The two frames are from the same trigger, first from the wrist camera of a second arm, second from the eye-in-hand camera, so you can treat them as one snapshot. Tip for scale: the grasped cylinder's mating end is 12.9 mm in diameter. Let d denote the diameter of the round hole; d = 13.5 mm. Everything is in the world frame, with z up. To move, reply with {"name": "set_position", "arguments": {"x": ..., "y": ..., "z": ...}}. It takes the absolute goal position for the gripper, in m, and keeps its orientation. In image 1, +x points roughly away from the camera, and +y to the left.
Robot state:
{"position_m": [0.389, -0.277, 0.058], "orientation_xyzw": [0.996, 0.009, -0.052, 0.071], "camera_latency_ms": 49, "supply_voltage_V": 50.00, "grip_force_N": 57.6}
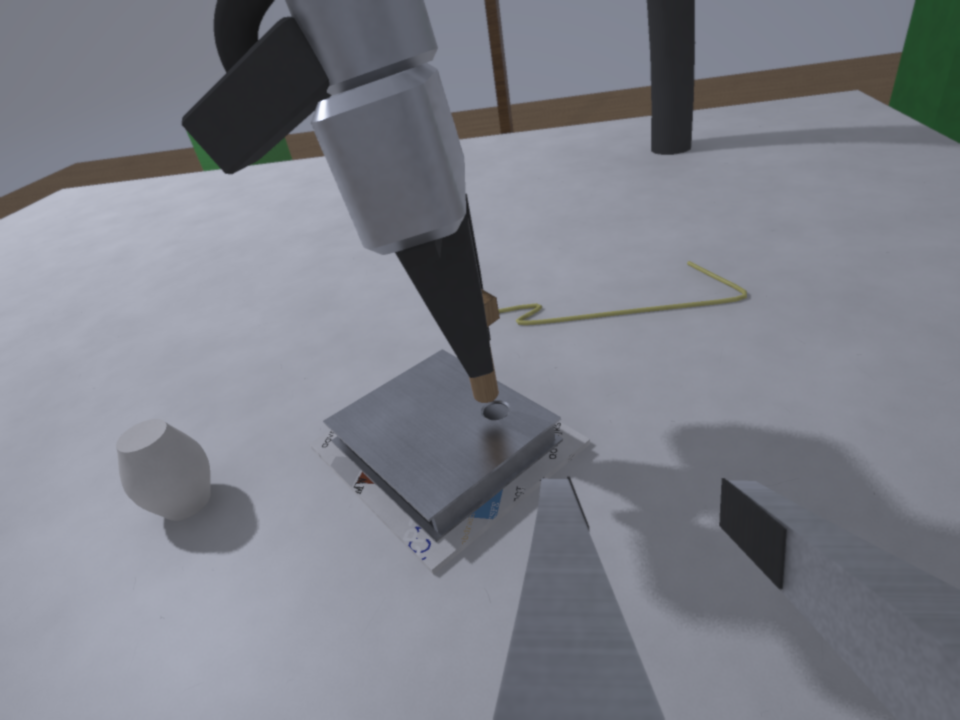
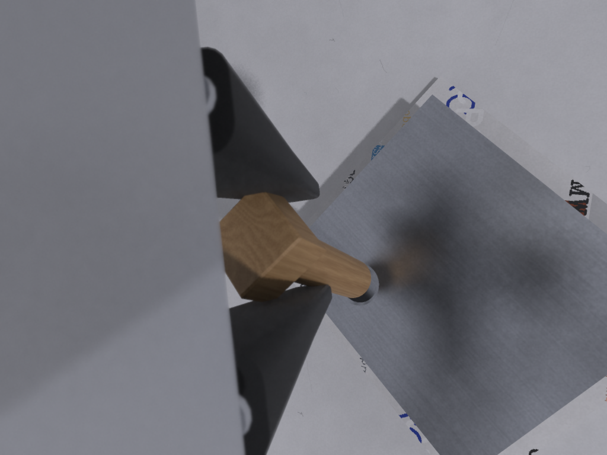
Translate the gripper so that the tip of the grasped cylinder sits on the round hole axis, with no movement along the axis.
{"name": "set_position", "arguments": {"x": 0.391, "y": -0.280, "z": 0.058}}
